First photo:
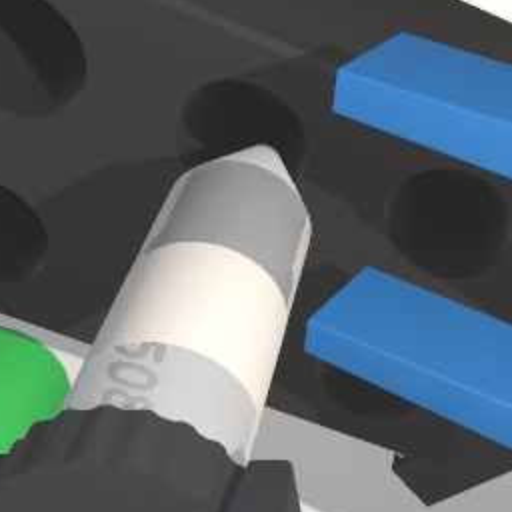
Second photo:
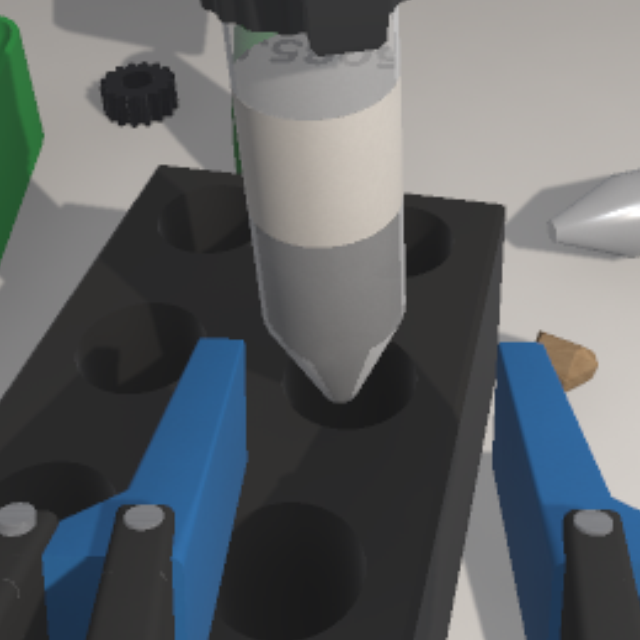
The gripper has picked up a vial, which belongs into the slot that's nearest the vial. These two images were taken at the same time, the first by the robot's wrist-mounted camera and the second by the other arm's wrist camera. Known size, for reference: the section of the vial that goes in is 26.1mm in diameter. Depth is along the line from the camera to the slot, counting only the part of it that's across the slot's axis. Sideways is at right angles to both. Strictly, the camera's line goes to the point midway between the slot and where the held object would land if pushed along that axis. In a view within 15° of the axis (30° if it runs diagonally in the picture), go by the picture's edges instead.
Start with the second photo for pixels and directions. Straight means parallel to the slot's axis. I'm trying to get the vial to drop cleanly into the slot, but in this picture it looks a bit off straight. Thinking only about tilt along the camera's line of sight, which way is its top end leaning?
Toward the camera
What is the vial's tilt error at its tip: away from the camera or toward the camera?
The tip is off by 3° away from the camera.
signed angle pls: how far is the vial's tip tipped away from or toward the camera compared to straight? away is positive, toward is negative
+3°
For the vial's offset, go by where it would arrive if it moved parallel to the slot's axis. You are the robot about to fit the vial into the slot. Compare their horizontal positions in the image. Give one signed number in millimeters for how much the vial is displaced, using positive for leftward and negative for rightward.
+2 mm
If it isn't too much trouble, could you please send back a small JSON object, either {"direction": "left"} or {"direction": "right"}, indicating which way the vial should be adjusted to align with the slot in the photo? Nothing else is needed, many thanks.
{"direction": "right"}
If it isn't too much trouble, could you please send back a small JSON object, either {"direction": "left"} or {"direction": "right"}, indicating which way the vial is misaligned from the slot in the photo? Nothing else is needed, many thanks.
{"direction": "left"}
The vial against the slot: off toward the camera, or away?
toward the camera
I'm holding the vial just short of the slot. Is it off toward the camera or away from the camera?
It's off toward the camera.
